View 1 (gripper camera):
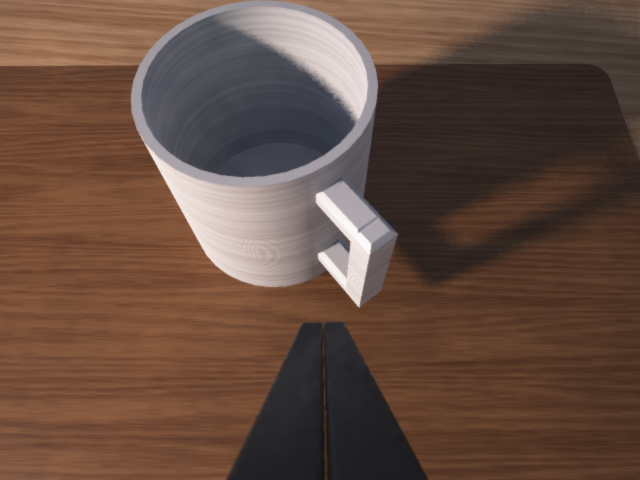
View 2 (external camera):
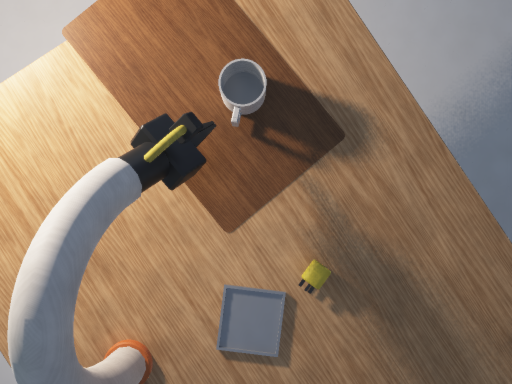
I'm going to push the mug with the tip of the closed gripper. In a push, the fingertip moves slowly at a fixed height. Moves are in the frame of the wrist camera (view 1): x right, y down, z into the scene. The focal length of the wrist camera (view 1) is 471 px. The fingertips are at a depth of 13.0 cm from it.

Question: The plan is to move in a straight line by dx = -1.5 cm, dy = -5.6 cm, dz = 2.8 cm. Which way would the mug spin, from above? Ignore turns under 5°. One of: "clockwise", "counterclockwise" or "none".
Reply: none

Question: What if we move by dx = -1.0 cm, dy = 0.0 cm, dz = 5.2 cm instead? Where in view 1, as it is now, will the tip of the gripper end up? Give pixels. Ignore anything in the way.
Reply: (296, 304)

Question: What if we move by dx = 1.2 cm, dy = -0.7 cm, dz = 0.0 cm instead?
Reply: (367, 304)
